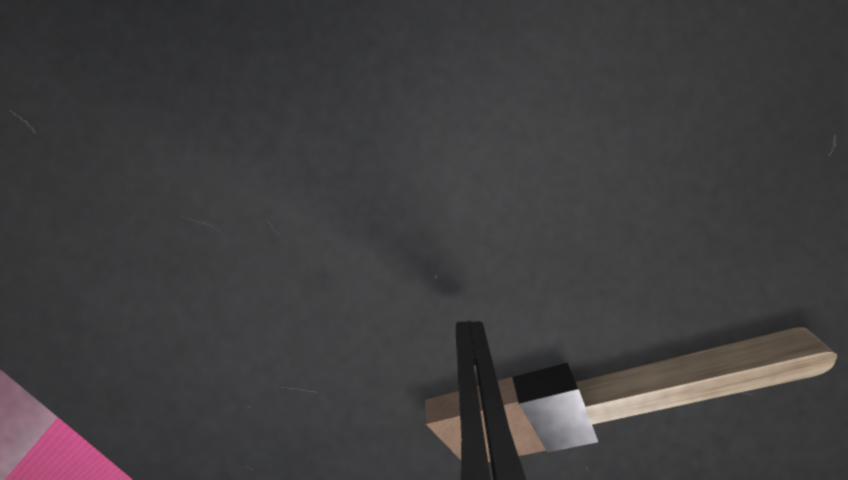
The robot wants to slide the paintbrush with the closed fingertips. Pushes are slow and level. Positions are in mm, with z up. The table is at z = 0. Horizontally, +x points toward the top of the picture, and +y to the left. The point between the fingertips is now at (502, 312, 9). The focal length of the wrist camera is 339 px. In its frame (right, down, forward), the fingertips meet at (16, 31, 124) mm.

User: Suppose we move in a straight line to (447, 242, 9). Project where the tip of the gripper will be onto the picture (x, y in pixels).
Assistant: (608, 401)

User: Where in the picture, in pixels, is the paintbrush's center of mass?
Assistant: (571, 406)

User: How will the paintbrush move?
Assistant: It slides, and turns clockwise by about 20° (seen from above).
